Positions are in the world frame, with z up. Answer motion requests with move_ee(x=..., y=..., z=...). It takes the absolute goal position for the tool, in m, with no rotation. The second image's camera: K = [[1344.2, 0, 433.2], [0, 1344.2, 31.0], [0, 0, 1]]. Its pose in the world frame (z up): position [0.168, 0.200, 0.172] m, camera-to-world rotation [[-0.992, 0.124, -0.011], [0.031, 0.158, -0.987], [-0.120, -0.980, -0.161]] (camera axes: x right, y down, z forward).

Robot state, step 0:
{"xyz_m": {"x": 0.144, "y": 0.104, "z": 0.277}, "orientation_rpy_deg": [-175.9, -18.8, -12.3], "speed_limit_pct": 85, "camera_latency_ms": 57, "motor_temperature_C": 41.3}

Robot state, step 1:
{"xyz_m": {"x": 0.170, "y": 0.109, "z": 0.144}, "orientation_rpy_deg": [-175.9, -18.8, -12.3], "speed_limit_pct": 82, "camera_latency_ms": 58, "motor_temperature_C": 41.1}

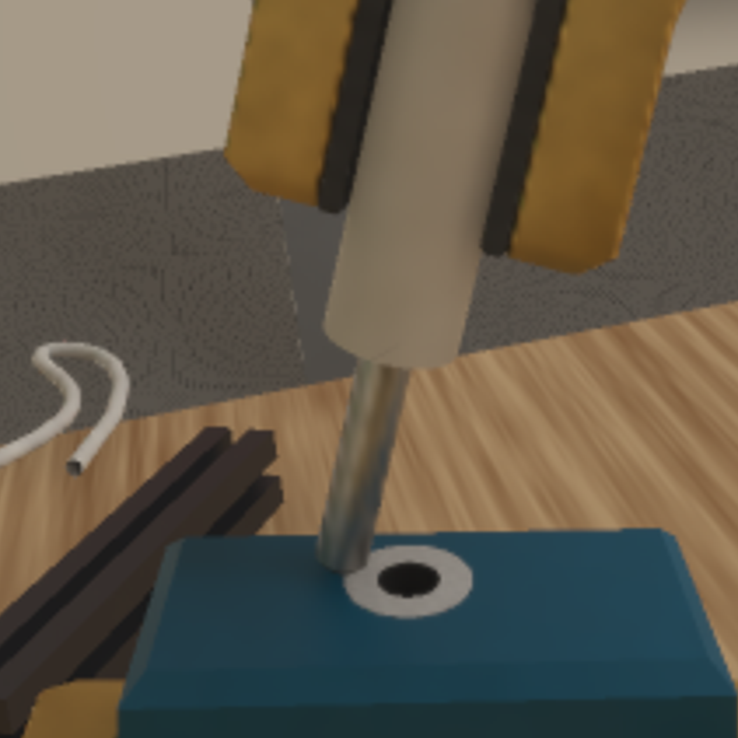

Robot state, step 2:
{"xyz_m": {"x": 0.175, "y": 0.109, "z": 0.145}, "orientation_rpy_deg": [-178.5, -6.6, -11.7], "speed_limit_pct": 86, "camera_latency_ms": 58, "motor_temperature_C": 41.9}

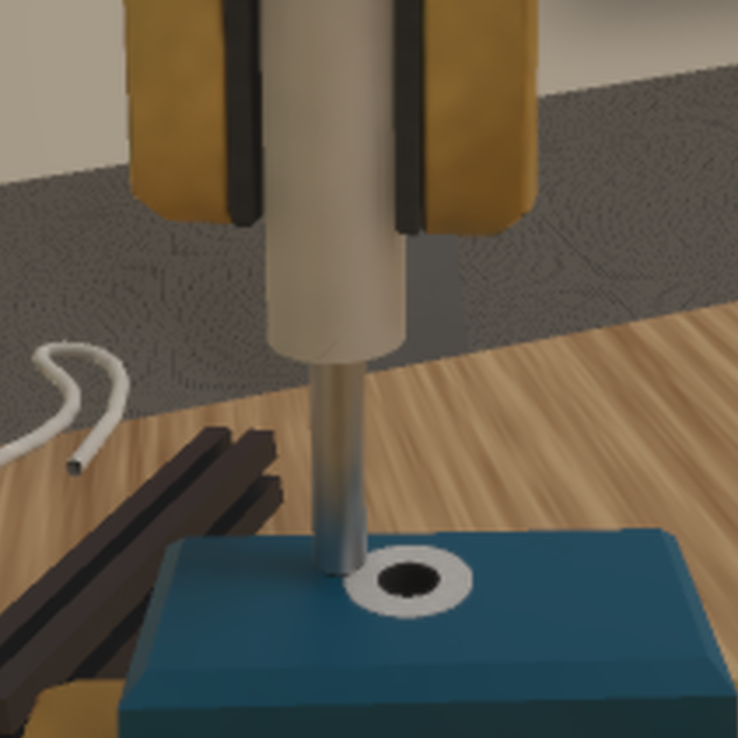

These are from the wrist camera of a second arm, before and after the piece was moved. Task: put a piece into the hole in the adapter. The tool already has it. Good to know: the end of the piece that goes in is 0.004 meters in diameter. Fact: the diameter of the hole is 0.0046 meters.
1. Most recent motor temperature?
41.9 C

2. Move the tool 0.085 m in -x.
move_ee(x=0.090, y=0.109, z=0.145)

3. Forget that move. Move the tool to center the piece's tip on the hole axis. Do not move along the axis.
move_ee(x=0.170, y=0.111, z=0.144)
